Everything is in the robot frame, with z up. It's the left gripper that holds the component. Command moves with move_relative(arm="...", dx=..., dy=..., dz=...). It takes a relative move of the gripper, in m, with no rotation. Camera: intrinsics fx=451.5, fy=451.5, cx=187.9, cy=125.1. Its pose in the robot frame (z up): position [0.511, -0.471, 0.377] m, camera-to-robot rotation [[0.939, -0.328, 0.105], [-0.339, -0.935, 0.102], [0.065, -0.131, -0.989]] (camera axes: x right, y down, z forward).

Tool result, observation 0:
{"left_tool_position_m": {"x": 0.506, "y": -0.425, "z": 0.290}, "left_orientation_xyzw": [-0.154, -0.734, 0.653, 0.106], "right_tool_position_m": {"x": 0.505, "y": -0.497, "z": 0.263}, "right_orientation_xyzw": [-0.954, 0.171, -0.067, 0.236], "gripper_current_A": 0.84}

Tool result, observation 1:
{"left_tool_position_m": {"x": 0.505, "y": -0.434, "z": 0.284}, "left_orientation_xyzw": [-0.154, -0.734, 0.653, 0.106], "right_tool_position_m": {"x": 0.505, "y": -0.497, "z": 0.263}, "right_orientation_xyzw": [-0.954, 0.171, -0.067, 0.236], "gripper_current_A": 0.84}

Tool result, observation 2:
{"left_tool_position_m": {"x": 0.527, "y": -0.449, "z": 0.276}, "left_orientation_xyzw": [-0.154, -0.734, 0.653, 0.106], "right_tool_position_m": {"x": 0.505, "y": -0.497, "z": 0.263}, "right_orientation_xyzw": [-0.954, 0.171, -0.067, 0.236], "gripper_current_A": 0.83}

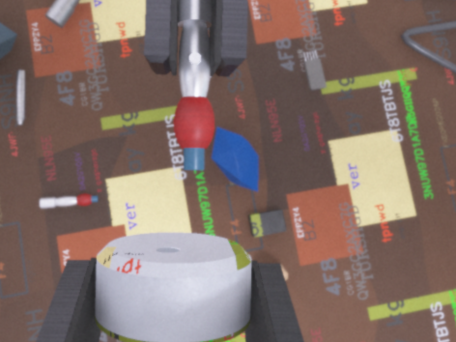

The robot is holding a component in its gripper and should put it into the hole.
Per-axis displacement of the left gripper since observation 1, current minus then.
{"x": 0.022, "y": -0.015, "z": -0.008}
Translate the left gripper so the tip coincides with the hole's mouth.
move_relative(arm="left", dx=-0.012, dy=-0.015, dz=-0.002)
